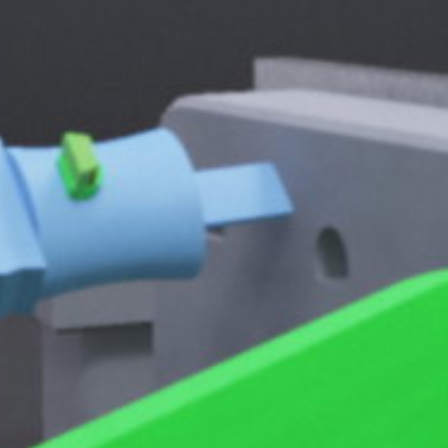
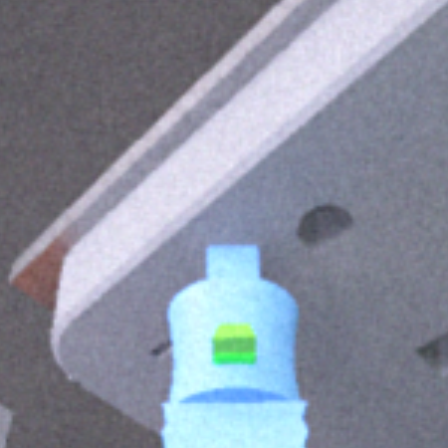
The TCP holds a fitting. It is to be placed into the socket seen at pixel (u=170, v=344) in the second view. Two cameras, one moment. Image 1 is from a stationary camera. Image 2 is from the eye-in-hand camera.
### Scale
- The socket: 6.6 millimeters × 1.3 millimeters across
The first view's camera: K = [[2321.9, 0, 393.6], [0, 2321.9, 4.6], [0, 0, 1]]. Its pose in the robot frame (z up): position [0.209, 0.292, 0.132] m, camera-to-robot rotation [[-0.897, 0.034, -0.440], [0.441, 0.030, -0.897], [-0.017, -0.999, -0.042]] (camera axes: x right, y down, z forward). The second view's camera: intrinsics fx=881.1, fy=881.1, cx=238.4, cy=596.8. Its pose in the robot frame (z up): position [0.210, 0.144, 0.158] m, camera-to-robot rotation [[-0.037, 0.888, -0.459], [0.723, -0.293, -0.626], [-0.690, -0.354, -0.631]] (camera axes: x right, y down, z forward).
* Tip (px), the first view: [281, 189]
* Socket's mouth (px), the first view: [209, 228]
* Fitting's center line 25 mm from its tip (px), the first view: [33, 223]
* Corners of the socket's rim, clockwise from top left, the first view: [196, 218], [222, 225], [222, 238], [196, 231]
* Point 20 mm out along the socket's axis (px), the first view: [24, 244]
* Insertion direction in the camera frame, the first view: [0.88, -0.04, 0.47]
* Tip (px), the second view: [232, 248]
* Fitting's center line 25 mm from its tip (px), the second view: [234, 410]
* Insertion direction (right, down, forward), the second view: [0.01, -0.88, 0.48]
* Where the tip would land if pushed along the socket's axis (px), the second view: [232, 247]
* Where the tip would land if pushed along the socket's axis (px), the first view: [283, 189]
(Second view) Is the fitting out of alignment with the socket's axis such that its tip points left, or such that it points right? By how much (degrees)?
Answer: Left, 2°
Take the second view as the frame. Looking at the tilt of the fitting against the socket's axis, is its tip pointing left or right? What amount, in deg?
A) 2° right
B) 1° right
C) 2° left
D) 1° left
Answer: C
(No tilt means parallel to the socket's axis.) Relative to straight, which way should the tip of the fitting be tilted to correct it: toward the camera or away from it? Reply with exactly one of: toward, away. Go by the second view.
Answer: away
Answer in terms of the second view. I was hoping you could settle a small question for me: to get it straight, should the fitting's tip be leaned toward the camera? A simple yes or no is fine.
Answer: No
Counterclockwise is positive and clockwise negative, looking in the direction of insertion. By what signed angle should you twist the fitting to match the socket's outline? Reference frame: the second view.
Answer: +44°
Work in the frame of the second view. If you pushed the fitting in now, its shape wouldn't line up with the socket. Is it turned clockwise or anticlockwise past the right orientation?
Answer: It's turned clockwise past it.
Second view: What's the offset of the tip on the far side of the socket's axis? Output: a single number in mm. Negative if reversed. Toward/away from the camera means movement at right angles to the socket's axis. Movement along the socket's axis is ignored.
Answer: -17.3
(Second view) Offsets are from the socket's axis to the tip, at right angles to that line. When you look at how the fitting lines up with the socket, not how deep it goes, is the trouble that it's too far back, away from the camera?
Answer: No
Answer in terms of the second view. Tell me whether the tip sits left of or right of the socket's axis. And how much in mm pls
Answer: Right, 7.7 mm
